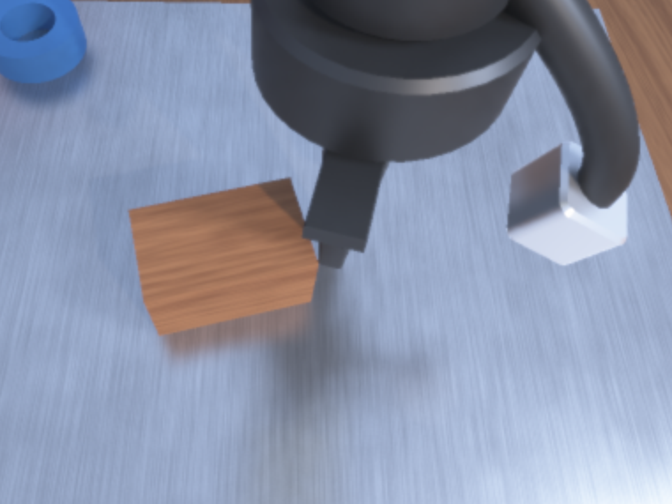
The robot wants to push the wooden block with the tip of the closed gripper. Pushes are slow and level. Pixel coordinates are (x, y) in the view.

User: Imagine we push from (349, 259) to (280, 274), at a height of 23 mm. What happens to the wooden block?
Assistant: It slides, and turns clockwise by about 15° (seen from above).
